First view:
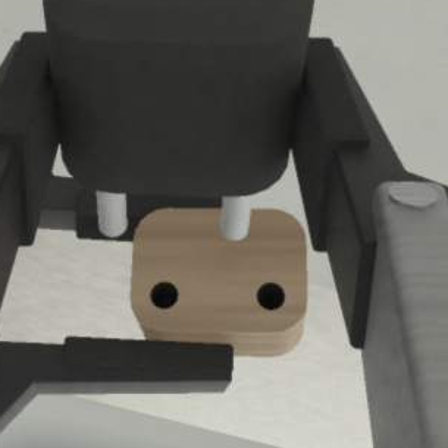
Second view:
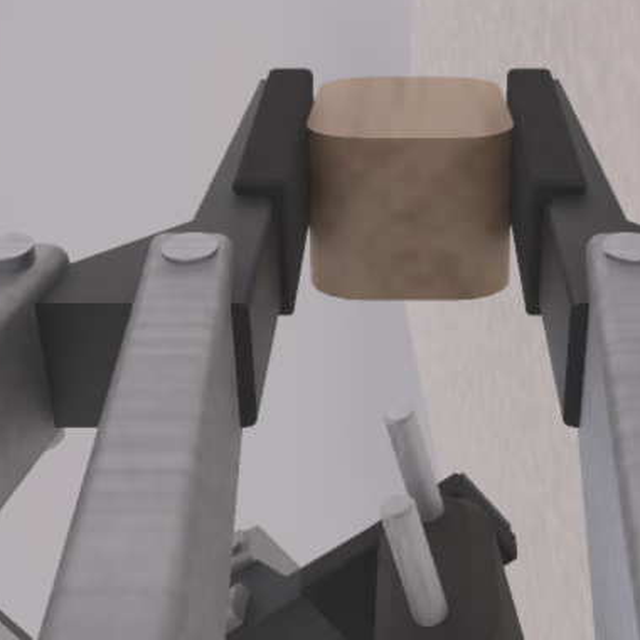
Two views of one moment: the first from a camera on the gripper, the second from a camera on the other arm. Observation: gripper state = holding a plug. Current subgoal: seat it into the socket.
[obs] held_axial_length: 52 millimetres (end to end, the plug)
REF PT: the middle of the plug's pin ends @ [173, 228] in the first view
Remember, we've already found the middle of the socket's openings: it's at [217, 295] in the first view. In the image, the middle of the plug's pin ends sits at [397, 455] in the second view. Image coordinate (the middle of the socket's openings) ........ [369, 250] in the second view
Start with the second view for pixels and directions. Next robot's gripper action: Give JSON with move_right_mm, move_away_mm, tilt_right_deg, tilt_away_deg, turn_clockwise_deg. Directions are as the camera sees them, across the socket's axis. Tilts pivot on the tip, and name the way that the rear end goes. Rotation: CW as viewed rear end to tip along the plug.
{"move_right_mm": -3.3, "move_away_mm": 6.0, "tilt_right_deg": -15, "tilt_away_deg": -4, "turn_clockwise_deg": 1}
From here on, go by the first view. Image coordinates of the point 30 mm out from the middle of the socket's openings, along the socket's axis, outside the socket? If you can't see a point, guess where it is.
[209, 240]
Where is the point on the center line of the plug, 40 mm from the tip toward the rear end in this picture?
[177, 49]
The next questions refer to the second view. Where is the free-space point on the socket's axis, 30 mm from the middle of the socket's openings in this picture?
[371, 463]
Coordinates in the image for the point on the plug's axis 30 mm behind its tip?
[454, 636]
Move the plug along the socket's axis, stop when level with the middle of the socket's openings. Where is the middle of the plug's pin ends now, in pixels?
[396, 268]
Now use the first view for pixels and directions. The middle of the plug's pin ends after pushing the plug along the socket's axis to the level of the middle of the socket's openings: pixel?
[185, 276]
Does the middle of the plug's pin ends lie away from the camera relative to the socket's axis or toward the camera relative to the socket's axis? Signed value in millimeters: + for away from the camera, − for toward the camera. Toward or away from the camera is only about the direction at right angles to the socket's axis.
4.6
